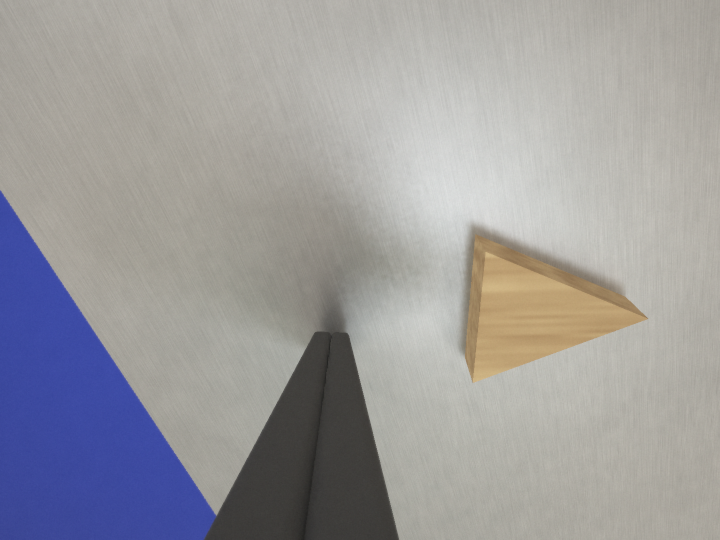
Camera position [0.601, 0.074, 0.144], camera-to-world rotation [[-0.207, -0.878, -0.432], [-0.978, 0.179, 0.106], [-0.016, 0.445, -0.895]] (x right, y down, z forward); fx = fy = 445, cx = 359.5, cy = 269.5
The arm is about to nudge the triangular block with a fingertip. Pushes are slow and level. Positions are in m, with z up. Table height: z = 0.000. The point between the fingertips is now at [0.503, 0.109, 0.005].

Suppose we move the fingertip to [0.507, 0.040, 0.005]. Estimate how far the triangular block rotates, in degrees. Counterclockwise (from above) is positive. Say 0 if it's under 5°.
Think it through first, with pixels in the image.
The push goes from [331, 347] to [513, 308].
In the image, it goes mostly right.
The center of mass is at [527, 309]. Projected to the push's height, it's at [525, 305].
The push's line passes through the center of mass.
Pushing right, through the center of mass, slides it with almost no turn.
Answer: 0

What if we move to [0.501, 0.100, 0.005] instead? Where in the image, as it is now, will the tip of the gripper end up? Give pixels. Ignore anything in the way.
[355, 348]

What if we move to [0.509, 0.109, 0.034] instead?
[320, 387]
